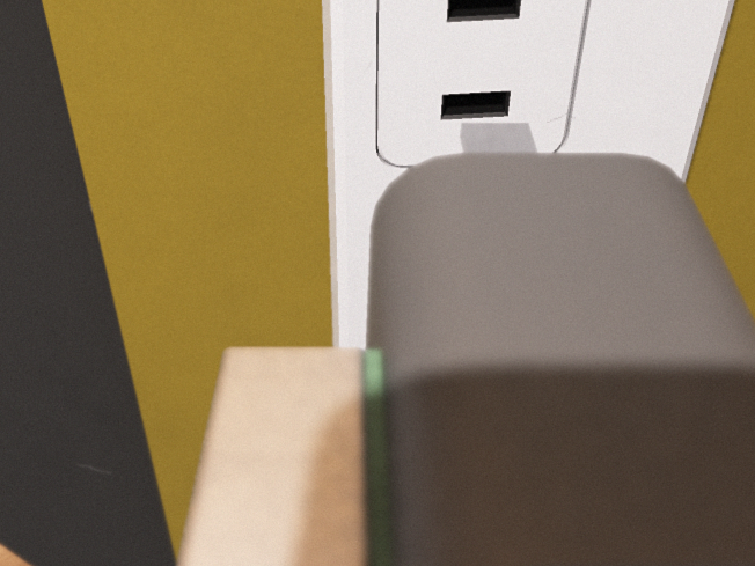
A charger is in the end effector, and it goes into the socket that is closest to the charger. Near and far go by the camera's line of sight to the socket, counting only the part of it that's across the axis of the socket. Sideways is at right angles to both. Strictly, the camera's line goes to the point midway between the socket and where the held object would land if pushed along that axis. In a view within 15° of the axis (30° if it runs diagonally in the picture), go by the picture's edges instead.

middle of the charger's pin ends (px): (485, 185)
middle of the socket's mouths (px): (479, 57)
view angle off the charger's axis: 33°
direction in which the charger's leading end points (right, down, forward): [0.00, -0.67, 0.74]
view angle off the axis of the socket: 30°
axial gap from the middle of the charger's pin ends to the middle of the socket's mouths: 25.3 mm
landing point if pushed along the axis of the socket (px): (449, 59)

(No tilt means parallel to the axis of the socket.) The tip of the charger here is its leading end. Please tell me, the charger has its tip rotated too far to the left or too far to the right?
Too far to the right.

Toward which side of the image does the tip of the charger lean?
Right

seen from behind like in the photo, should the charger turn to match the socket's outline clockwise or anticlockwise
anticlockwise

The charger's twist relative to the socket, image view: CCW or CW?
CW

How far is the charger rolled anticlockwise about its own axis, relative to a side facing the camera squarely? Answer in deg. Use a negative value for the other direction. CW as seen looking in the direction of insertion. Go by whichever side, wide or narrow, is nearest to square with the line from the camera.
-17

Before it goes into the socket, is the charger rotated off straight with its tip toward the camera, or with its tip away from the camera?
It's rotated with its tip away from the camera.
